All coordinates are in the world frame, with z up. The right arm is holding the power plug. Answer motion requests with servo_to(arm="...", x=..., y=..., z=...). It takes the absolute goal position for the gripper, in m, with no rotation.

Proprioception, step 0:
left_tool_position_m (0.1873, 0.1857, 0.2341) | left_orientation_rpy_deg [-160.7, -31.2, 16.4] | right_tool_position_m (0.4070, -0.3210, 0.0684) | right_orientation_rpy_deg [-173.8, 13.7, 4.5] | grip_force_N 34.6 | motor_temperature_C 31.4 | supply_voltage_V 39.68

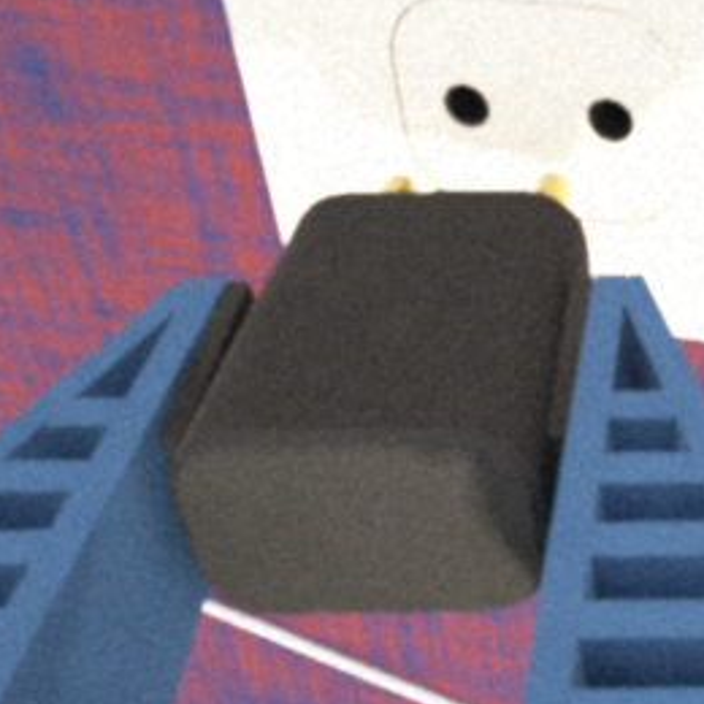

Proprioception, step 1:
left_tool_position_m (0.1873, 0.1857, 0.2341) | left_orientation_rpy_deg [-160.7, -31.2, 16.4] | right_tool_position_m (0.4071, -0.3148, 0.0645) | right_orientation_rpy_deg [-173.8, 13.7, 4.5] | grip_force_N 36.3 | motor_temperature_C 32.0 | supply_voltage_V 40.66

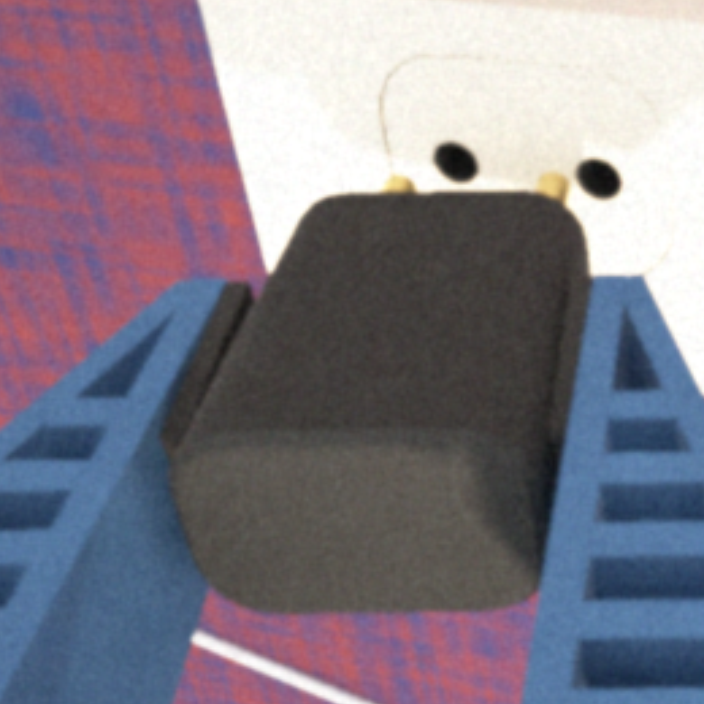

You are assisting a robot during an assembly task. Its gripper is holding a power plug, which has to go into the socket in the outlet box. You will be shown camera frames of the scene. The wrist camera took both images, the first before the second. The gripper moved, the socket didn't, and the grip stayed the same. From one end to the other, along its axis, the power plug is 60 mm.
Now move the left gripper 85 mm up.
servo_to(arm="left", x=0.1873, y=0.1857, z=0.3191)

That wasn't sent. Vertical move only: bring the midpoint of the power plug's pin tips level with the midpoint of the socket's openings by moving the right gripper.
servo_to(arm="right", x=0.4071, y=-0.3148, z=0.0617)

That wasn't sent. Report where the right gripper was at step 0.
(0.4070, -0.3210, 0.0684)

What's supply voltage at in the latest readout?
40.66 V
